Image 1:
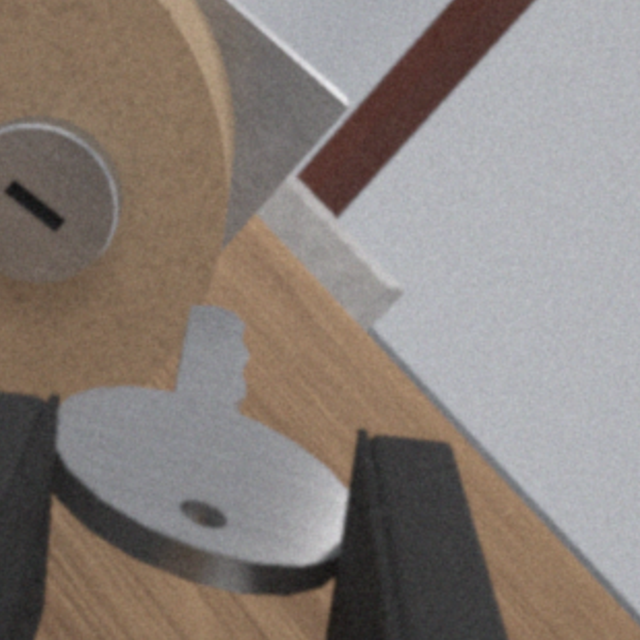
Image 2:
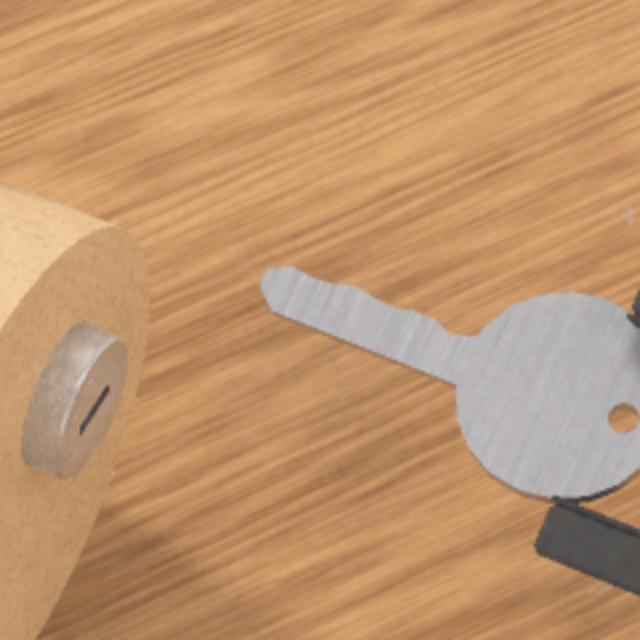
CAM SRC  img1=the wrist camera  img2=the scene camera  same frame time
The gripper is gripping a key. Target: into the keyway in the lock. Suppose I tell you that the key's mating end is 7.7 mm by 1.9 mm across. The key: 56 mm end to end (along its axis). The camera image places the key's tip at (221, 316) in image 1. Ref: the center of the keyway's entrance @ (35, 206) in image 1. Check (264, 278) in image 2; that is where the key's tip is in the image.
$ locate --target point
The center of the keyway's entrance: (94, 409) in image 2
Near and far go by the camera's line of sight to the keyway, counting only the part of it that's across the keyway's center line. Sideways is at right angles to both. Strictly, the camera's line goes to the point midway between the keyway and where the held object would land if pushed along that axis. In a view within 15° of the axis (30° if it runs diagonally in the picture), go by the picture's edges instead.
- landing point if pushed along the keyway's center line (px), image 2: (176, 244)
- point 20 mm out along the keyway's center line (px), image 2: (232, 466)
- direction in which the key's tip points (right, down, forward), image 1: [0.00, -0.34, 0.94]
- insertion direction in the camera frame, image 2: [-0.89, -0.38, 0.24]
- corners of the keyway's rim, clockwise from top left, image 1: (14, 178), (66, 220), (55, 233), (3, 191)
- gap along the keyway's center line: 12.7 mm
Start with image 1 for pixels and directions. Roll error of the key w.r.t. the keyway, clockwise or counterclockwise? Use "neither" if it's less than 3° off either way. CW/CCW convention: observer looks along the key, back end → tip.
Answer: counterclockwise
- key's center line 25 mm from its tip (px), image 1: (211, 401)
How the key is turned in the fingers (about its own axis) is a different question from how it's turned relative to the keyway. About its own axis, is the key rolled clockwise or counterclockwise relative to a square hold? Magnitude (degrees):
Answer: 14° clockwise
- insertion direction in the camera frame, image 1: [0.00, -0.34, 0.94]
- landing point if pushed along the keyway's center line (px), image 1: (225, 282)
